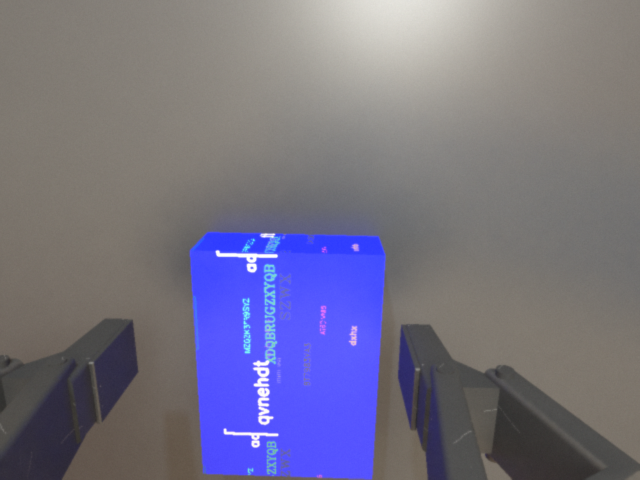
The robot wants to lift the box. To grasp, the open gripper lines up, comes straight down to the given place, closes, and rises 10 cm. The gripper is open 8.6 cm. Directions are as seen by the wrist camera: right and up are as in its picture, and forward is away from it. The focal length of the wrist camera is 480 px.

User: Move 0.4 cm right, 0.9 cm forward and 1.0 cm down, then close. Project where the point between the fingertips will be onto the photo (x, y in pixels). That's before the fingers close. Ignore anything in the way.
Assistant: [282, 372]

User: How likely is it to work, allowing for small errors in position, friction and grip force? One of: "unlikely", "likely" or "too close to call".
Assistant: unlikely

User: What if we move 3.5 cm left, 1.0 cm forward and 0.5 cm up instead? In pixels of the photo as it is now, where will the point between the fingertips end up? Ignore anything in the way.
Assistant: [169, 328]
